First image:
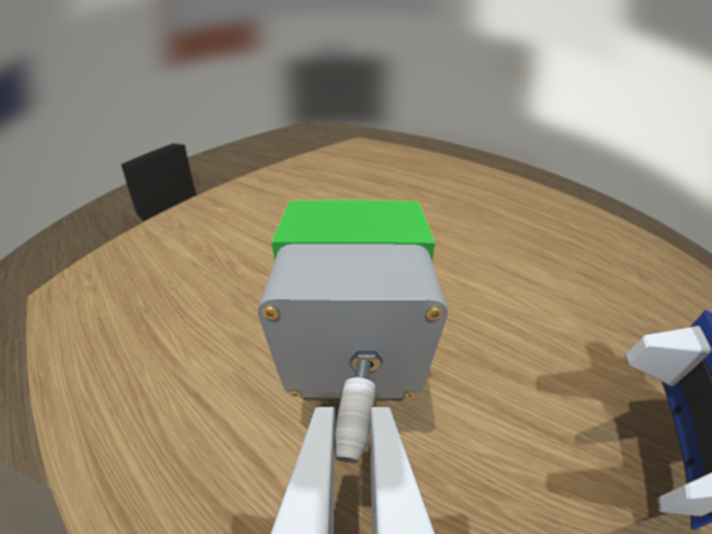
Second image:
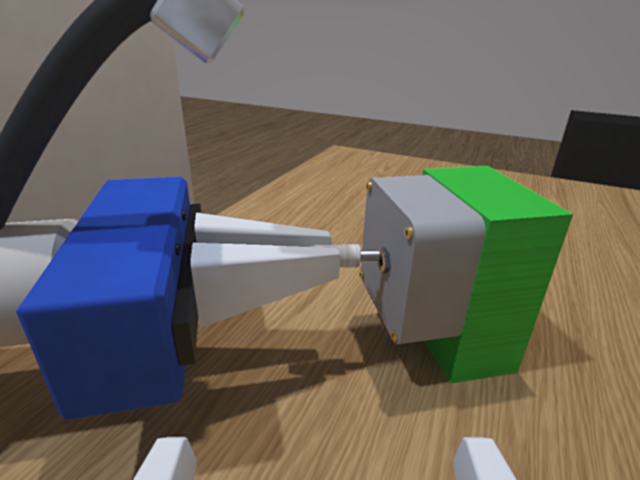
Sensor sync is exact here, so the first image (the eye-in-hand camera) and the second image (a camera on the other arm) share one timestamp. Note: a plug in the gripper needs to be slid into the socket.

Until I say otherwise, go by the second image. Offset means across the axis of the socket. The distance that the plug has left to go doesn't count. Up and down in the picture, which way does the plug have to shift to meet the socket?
Down

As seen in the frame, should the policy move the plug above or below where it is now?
Below

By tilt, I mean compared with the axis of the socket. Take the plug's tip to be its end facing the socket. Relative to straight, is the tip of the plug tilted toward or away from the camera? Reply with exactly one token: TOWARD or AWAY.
TOWARD
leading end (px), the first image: (364, 361)
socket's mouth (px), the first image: (366, 364)
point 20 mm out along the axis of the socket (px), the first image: (367, 409)
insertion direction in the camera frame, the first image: [0.01, -0.62, 0.78]
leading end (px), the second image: (380, 255)
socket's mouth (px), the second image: (380, 260)
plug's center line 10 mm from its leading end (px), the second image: (360, 255)
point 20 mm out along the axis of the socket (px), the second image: (343, 264)
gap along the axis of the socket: 0.4 mm
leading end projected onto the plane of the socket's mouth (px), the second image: (380, 255)
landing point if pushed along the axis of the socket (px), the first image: (364, 361)
